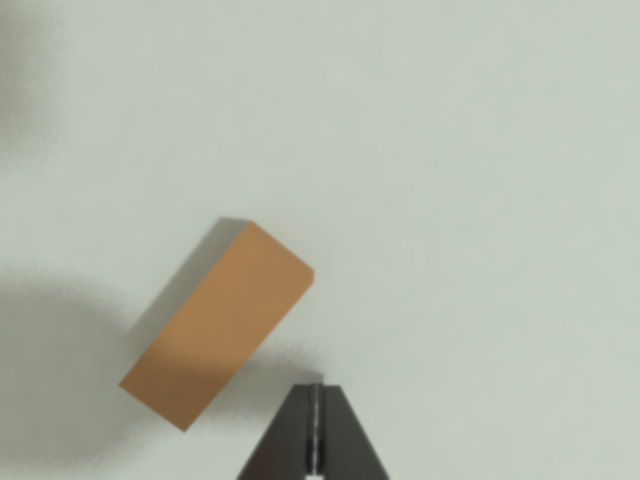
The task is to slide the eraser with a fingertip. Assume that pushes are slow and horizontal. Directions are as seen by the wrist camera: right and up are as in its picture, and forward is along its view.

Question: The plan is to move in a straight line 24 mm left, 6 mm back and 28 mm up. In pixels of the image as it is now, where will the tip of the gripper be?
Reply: (231, 306)

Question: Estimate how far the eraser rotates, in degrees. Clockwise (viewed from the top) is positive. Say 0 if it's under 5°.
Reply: -34
